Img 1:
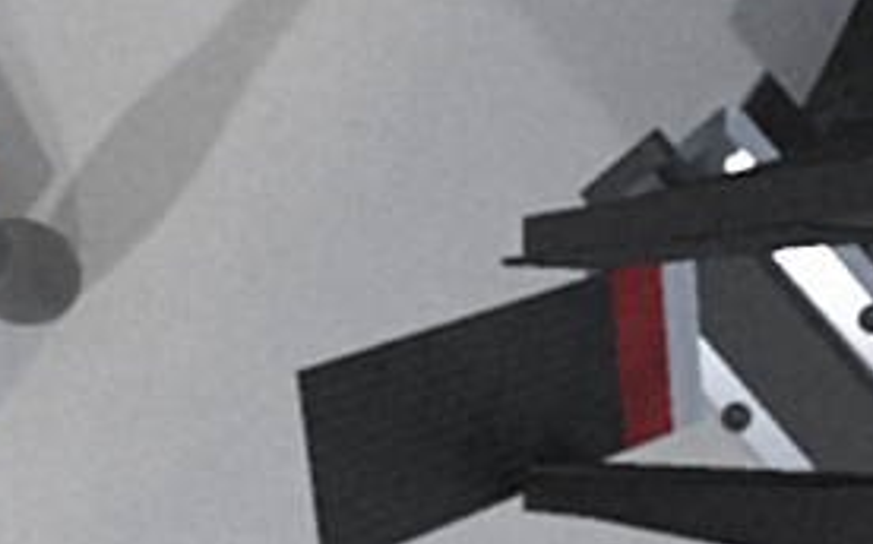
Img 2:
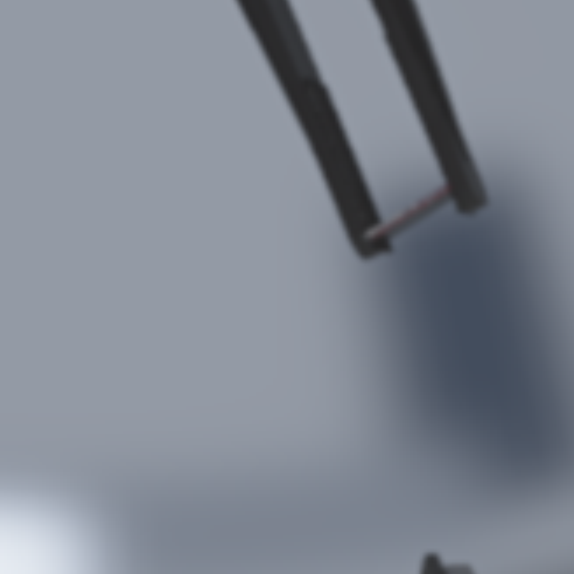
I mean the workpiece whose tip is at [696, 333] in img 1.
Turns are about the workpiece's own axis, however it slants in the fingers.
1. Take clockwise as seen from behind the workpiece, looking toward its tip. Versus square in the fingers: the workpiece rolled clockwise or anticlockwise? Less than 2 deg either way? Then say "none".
clockwise
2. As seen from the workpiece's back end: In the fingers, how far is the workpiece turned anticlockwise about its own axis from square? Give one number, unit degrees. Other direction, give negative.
-8
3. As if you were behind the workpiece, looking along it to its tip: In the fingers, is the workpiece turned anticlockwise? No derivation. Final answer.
no
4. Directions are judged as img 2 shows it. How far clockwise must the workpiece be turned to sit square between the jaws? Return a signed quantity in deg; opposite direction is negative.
8
